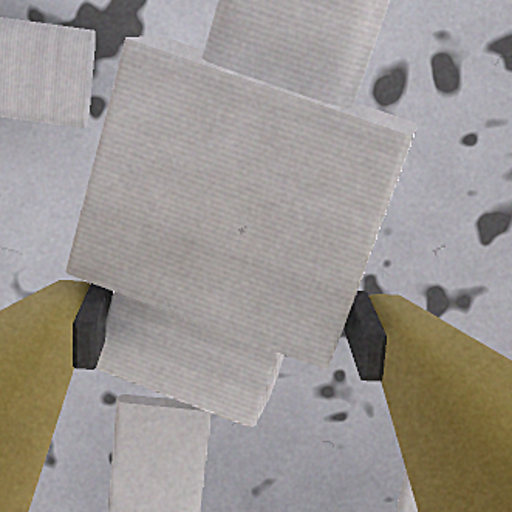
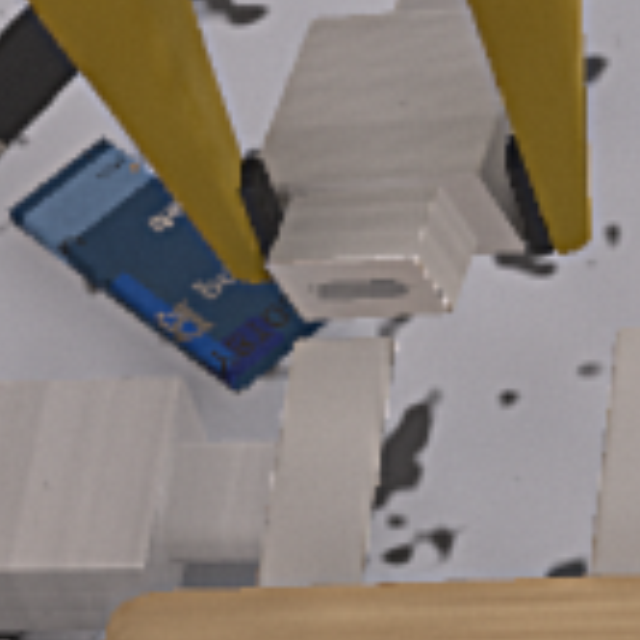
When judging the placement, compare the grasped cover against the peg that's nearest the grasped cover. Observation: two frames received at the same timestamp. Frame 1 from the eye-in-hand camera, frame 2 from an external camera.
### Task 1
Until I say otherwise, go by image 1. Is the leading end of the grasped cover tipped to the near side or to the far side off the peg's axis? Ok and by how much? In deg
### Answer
0.4 deg to the far side
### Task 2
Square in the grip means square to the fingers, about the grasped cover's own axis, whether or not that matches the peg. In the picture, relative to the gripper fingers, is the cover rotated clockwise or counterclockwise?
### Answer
It's rotated clockwise.
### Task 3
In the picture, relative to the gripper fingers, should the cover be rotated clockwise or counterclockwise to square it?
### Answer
It should be rotated counterclockwise.
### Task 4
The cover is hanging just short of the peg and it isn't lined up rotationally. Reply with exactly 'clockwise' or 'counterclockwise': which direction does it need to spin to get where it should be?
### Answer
counterclockwise
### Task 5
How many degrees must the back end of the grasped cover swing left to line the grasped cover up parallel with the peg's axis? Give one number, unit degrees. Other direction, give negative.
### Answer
10.3
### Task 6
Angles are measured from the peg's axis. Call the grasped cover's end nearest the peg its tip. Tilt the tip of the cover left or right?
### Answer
Right
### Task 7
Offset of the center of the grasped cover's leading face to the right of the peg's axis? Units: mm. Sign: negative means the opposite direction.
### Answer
1.8
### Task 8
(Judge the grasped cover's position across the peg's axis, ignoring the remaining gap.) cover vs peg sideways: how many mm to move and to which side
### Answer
1.8 mm, left
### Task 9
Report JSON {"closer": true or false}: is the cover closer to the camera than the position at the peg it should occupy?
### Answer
{"closer": true}
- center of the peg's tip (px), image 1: (164, 402)
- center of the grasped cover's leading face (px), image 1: (183, 383)
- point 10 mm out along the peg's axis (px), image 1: (173, 318)
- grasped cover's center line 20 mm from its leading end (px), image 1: (238, 206)
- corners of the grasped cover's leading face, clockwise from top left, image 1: (90, 368), (120, 341), (270, 397), (252, 430)
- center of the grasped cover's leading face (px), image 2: (358, 290)
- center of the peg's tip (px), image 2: (344, 345)
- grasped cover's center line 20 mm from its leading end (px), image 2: (414, 141)
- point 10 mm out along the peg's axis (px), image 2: (356, 269)
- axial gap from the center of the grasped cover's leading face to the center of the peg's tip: 4.1 mm
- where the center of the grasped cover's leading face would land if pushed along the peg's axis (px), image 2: (353, 321)
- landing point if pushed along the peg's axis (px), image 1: (179, 418)
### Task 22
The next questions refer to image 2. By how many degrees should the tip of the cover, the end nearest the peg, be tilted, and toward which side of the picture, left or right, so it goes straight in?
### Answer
9.7° to the right
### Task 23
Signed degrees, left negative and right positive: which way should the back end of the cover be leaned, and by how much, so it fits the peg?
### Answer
-9.7°
